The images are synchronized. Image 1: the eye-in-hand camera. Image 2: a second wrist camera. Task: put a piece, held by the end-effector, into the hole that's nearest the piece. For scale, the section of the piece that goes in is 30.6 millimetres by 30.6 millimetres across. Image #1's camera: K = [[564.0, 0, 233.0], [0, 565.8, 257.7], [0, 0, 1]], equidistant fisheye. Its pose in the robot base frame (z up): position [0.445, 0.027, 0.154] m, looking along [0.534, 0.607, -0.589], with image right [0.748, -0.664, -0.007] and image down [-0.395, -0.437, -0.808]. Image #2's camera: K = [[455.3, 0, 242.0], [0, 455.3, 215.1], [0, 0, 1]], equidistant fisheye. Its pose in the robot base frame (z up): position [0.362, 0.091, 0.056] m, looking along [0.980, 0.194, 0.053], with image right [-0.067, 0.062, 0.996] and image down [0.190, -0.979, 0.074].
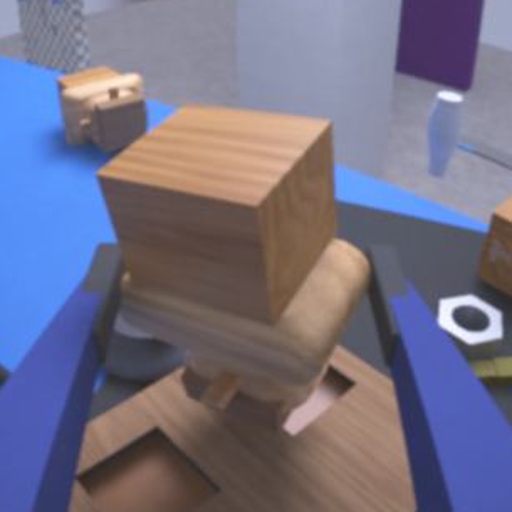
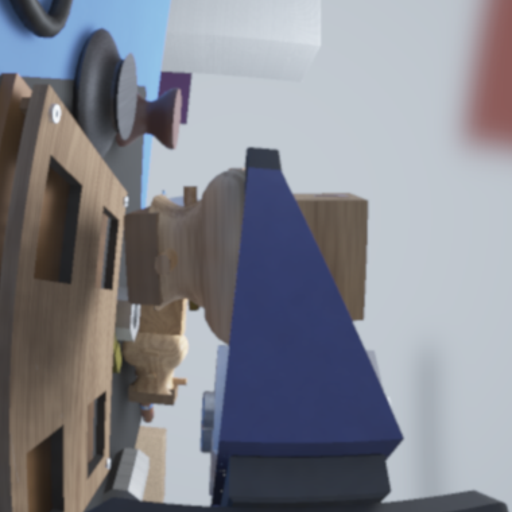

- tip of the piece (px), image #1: [257, 379]
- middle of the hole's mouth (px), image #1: [292, 382]
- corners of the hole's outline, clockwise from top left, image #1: [226, 380], [291, 336], [357, 383], [293, 435]
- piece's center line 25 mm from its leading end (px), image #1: [247, 321]
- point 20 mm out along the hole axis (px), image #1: [296, 339]
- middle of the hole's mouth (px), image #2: [108, 250]
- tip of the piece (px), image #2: [138, 251]
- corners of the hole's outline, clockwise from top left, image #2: [103, 204], [119, 219], [112, 290], [94, 288]
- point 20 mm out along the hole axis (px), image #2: [156, 255]
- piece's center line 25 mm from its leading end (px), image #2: [206, 252]
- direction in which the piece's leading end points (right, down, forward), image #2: [-1.00, 0.00, 0.07]
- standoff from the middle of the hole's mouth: 15.3 mm
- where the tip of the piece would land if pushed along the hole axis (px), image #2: [97, 247]
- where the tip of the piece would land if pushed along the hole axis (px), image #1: [256, 411]
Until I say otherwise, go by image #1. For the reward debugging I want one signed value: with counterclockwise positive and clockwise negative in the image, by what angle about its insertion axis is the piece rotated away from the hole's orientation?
17.7°
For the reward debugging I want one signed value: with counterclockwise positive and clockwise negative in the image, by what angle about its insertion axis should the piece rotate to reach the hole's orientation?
-17.7°
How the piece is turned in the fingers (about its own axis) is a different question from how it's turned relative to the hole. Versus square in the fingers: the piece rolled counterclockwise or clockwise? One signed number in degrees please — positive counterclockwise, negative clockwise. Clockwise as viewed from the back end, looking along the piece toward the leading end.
-29.2
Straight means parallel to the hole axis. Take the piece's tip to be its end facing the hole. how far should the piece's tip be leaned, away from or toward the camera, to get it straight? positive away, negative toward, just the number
-3.9°
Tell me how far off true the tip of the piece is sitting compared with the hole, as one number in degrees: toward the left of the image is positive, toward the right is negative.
-7.5°
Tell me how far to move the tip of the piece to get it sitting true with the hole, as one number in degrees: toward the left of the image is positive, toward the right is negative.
7.5°
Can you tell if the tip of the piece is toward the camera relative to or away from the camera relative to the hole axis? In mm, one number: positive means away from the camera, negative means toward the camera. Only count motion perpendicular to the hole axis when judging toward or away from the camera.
-13.3
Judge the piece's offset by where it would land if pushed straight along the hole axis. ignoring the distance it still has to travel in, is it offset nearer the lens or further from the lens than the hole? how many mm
nearer the lens, 13.3 mm
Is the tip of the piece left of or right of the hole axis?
left
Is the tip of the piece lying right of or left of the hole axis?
left
